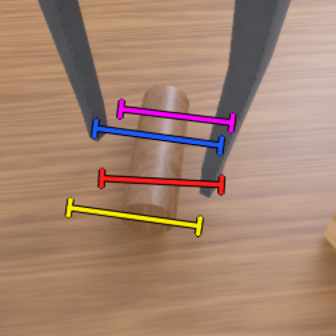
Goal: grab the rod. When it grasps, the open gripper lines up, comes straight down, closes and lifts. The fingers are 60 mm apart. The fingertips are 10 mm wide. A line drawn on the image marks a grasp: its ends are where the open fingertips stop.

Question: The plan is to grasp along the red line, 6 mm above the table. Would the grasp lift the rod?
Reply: Yes.
